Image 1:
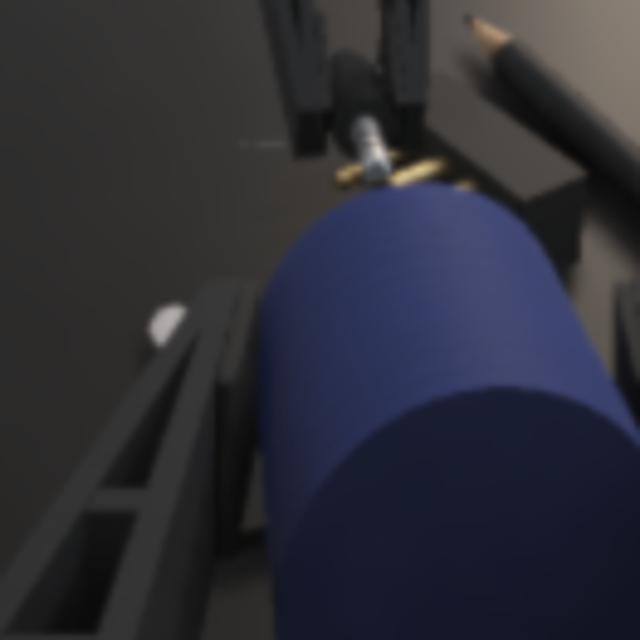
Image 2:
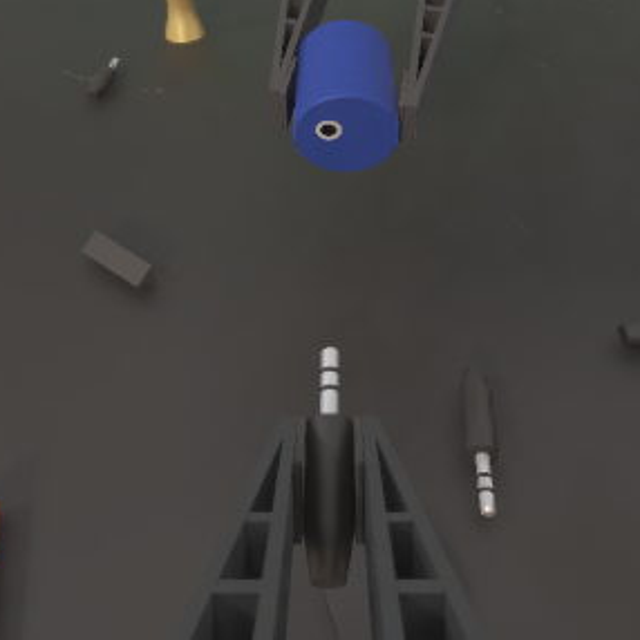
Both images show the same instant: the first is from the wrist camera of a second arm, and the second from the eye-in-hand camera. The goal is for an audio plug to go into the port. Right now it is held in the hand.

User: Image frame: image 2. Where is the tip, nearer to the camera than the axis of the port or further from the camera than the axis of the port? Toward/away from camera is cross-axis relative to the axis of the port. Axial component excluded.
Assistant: Further
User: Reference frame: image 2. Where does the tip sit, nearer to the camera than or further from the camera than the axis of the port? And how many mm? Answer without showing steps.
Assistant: Further, 9.7 mm
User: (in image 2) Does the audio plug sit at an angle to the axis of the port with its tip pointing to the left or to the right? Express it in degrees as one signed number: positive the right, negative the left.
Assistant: 0
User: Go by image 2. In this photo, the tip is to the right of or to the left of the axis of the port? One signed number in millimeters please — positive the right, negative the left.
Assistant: 0.5
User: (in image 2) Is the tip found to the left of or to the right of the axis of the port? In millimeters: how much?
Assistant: Right, 0.5 mm
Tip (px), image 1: [376, 171]
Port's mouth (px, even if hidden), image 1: [461, 308]
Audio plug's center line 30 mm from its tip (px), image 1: [350, 86]
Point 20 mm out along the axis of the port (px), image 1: [424, 208]
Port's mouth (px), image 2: [328, 130]
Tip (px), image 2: [330, 350]
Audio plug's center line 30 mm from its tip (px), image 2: [328, 523]
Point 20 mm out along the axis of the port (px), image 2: [328, 191]
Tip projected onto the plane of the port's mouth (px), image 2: [330, 157]
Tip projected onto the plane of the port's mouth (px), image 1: [455, 421]
